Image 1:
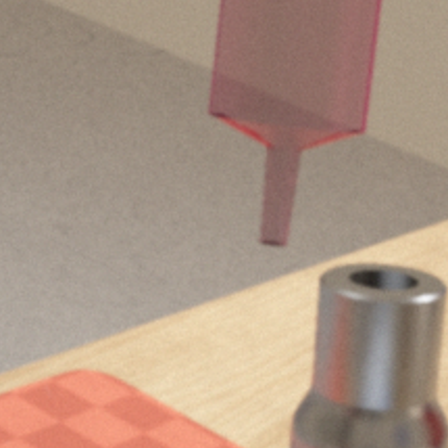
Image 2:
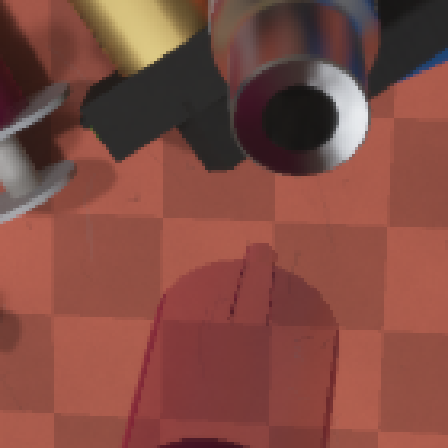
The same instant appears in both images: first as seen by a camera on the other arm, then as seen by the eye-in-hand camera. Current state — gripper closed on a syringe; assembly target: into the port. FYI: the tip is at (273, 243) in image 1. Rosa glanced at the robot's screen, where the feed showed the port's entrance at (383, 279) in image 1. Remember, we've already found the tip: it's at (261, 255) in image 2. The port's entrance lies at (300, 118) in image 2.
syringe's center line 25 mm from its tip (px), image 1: (298, 29)
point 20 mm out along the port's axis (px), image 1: (398, 97)
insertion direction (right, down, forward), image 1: [-0.08, 0.97, 0.23]
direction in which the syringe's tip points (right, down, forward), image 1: [-0.12, 0.99, 0.11]
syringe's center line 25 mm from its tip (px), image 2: (232, 406)
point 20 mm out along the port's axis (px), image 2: (308, 229)
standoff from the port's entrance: 0.3 mm
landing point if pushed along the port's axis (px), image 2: (261, 253)
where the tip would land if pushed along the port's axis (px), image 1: (273, 246)

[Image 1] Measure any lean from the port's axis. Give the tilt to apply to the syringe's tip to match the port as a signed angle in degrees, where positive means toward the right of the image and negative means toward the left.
+3°

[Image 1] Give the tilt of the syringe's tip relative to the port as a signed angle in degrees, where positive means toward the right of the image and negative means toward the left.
-3°

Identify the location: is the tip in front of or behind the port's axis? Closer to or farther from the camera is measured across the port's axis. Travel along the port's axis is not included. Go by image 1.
behind

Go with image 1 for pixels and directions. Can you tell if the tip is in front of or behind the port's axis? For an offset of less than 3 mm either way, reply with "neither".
behind

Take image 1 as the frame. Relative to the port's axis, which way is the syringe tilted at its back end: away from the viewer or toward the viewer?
away
